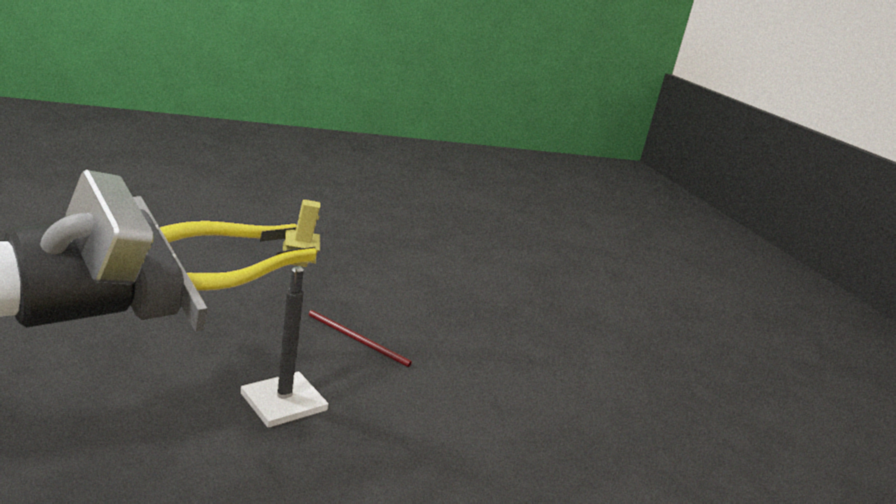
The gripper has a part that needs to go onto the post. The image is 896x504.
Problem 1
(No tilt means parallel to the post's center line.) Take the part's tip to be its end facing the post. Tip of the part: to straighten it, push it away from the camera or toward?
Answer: Toward
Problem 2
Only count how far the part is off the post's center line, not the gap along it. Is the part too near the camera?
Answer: Yes
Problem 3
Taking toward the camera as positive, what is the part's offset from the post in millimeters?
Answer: 5.7 mm
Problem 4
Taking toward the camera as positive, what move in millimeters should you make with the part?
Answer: -5.7 mm
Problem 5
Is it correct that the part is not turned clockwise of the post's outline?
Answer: No
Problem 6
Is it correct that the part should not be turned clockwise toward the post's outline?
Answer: Yes
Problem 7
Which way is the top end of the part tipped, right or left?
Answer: It's tipped right.
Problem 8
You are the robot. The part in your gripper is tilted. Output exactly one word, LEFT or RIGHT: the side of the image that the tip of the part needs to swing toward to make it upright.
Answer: RIGHT
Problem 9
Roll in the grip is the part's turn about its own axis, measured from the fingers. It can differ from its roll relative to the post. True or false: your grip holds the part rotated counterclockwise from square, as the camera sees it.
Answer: False
